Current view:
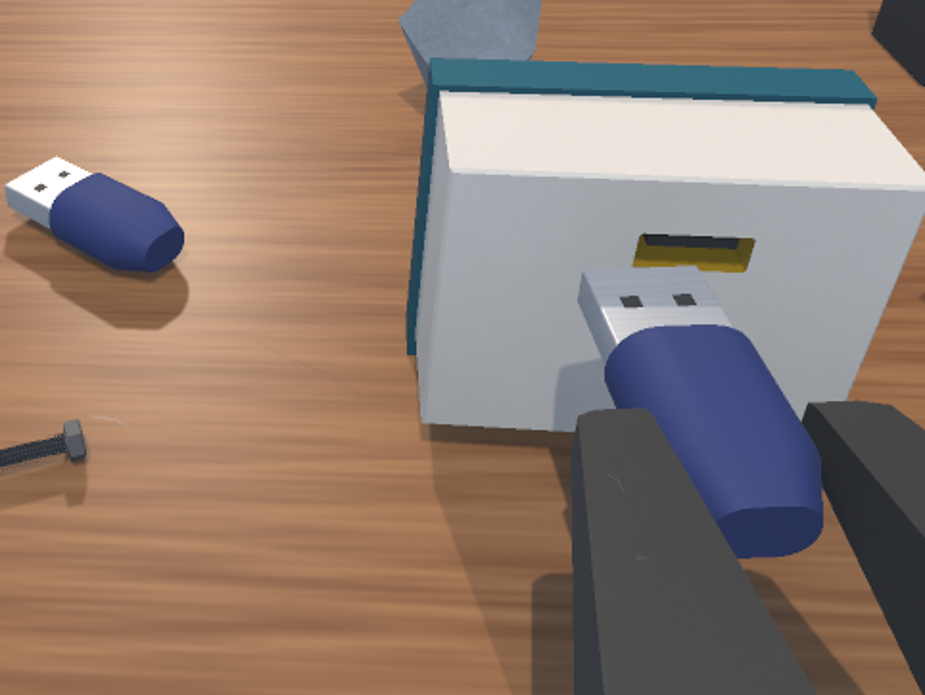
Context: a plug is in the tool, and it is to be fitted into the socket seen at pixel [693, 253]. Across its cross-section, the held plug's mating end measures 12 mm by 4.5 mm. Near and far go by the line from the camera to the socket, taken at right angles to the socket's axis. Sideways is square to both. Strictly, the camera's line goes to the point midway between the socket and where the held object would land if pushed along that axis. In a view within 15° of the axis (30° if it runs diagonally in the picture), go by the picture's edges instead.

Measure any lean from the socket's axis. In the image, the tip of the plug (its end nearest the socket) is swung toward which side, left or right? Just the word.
left
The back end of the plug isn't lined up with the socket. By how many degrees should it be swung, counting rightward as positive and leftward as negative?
-5°
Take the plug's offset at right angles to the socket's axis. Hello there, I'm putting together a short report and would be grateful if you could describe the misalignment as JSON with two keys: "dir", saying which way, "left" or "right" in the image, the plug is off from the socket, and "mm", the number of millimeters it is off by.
{"dir": "left", "mm": 7}
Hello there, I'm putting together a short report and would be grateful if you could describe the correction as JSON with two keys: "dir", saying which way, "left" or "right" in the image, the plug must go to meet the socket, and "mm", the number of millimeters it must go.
{"dir": "right", "mm": 7}
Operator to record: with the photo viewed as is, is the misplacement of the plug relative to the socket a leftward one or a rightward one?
Leftward
